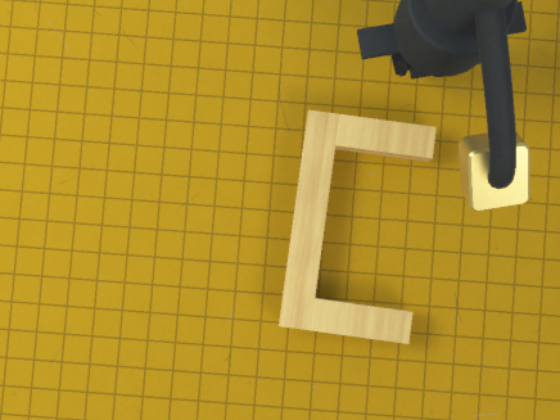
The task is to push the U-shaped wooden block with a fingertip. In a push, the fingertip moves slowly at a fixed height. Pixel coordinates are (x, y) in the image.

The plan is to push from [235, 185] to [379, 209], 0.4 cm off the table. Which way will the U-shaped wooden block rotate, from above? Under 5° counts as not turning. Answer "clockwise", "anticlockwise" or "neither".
clockwise
